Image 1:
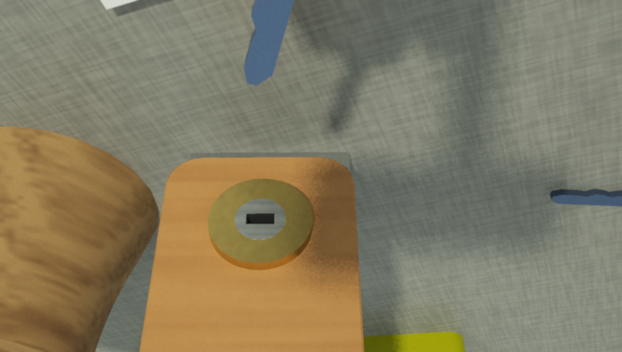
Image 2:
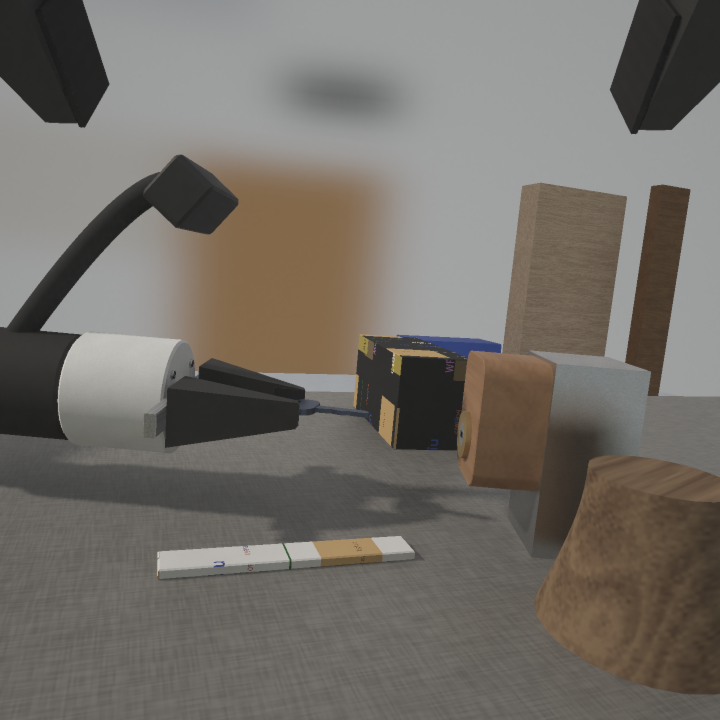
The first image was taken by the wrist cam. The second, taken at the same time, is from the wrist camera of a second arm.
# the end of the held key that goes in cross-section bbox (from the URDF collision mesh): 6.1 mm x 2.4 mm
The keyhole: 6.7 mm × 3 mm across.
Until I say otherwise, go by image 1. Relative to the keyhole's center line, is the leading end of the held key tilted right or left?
left
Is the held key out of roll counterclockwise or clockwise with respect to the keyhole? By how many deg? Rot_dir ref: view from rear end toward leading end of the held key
clockwise, 2 degrees
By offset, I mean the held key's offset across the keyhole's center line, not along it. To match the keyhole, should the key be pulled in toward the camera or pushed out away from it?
Pushed out
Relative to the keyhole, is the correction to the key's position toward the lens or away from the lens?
Away from the lens
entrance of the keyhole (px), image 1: [260, 218]
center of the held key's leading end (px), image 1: [252, 80]
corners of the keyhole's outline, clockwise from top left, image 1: [246, 213], [274, 213], [274, 224], [245, 224]
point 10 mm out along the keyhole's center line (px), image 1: [257, 192]
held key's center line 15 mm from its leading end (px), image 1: [270, 12]
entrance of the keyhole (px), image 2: [461, 434]
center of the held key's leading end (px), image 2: [368, 414]
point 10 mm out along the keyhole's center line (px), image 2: [442, 432]
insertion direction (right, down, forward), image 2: [1.00, 0.08, 0.01]
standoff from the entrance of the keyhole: 49.7 mm
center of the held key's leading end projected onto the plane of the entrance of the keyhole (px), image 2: [462, 422]
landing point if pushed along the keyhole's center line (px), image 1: [265, 239]
